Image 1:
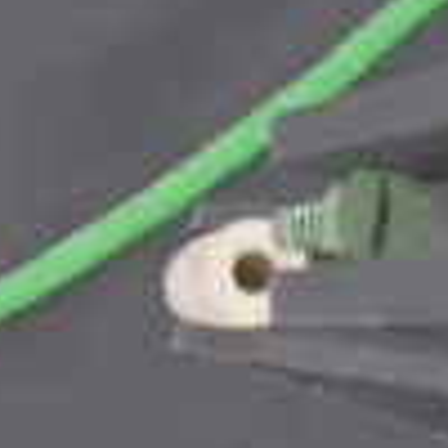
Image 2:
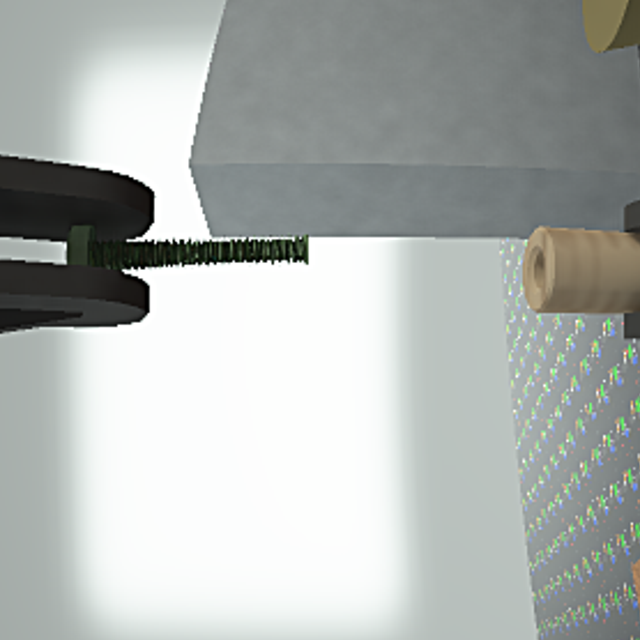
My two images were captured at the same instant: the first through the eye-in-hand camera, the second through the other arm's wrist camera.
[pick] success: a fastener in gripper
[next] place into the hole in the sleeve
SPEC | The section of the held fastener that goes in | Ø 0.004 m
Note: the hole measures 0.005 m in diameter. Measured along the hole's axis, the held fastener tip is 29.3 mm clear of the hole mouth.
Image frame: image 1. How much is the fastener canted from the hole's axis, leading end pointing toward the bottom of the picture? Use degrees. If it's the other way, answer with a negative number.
-3
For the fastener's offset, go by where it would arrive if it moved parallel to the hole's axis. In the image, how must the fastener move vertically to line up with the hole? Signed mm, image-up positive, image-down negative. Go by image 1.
-2.2 mm
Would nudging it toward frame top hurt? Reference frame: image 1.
Yes
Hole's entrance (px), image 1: (254, 272)
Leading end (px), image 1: (289, 230)
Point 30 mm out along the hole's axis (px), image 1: (318, 255)
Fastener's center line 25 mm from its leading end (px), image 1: (363, 221)
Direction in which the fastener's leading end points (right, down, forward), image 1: [-0.26, -0.03, 0.97]
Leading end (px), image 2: (308, 249)
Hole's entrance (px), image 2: (535, 269)
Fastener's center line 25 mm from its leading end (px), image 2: (110, 256)
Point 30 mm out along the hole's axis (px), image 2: (303, 262)
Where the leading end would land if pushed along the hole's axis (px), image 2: (528, 257)
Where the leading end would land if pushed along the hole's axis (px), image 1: (233, 251)
